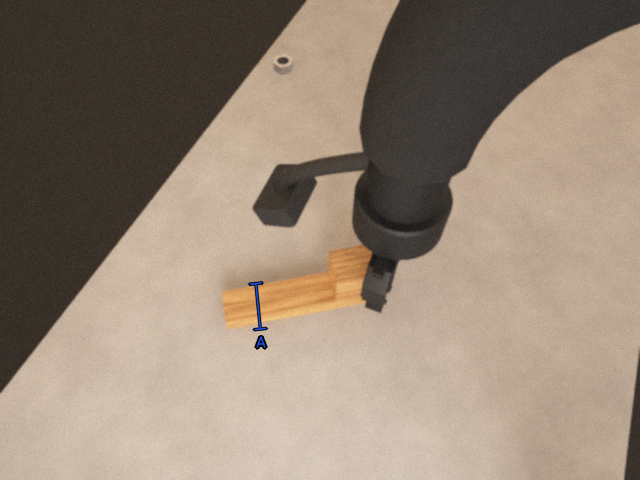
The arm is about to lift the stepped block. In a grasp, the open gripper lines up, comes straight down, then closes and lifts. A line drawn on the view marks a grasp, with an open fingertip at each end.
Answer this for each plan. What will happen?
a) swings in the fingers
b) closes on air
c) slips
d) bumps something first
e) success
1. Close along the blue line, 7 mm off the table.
e
